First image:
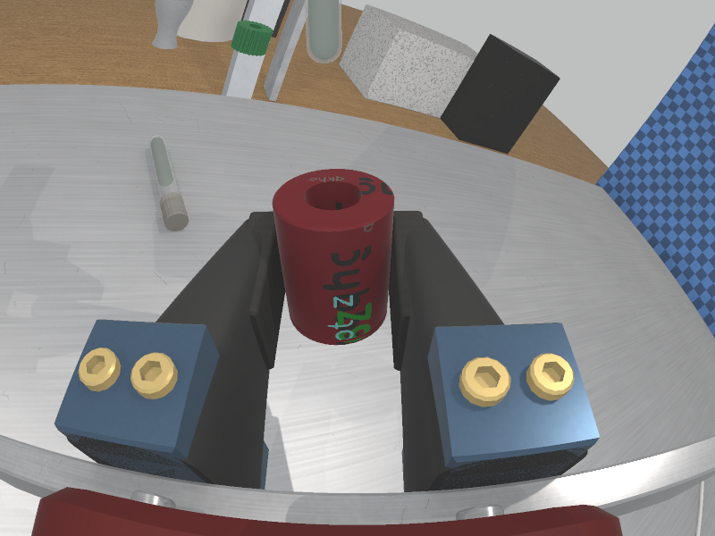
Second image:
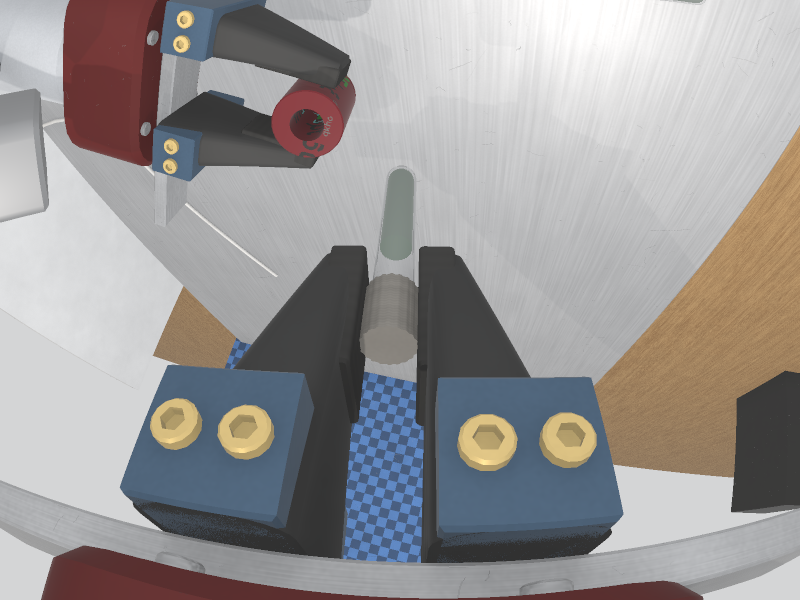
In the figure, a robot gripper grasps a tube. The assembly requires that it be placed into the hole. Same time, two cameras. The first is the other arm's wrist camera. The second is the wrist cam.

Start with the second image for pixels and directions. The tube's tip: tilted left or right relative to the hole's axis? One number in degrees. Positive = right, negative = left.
0
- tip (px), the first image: (324, 62)
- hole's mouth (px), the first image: (333, 194)
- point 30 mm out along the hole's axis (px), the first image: (328, 37)
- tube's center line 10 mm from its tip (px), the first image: (323, 23)
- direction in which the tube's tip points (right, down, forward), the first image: [0.00, 0.76, 0.65]
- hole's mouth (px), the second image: (306, 125)
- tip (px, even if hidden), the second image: (401, 173)
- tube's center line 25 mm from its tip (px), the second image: (397, 222)
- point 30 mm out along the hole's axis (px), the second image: (282, 167)
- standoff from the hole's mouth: 19.5 mm
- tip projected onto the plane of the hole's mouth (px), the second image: (403, 145)
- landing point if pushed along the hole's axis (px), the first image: (327, 135)
